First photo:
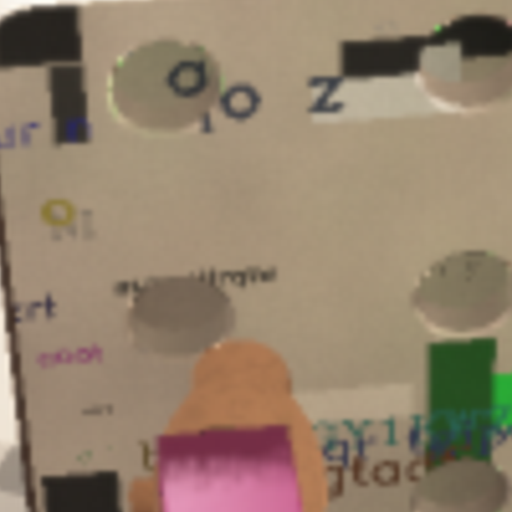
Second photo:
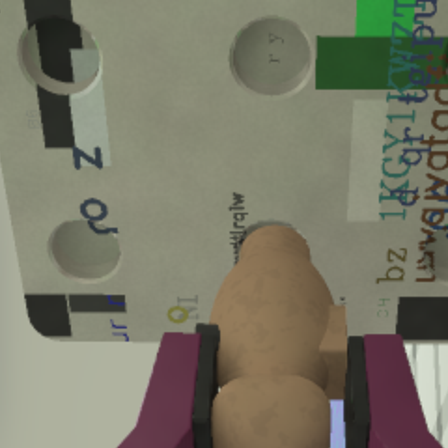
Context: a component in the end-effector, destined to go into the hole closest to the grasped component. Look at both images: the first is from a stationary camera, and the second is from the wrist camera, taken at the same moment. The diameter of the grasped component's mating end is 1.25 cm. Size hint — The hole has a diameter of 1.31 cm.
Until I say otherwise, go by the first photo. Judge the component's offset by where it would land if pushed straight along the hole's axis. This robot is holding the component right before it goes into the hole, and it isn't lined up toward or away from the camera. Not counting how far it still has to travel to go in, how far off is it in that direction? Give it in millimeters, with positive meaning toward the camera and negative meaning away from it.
-1 mm
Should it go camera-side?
Yes.
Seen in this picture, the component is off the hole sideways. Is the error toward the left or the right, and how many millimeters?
Toward the right, 7 mm
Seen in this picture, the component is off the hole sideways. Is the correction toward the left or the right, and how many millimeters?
Toward the left, 7 mm
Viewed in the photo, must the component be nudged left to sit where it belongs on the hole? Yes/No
Yes
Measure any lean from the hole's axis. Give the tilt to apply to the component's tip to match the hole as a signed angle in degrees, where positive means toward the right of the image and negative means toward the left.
-6°
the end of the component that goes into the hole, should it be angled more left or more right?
left
